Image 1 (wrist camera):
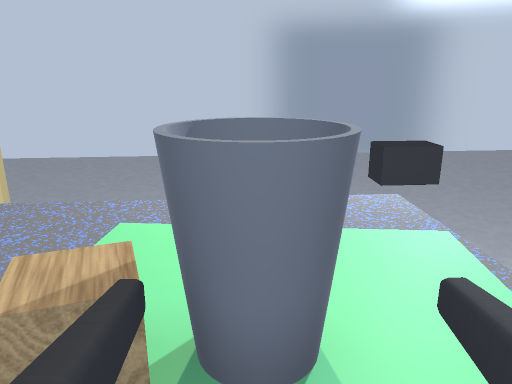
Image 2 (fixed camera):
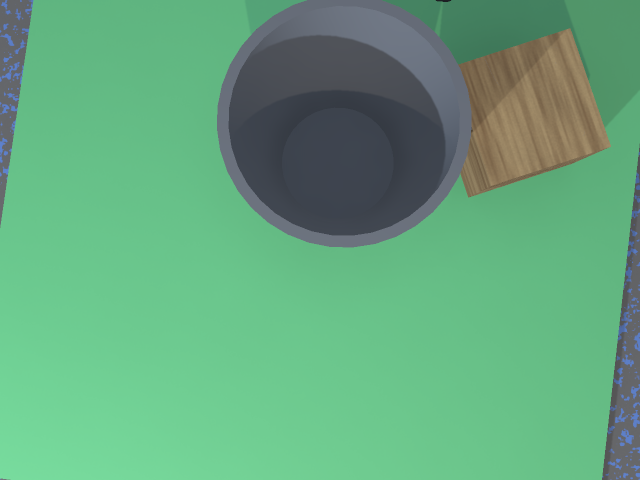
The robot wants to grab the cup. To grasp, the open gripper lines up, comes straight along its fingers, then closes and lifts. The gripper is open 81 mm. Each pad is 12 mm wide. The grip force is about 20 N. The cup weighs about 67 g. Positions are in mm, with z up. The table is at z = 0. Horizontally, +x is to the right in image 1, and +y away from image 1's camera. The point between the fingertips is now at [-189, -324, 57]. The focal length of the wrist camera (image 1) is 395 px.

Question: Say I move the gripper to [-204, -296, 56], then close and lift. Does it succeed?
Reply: No
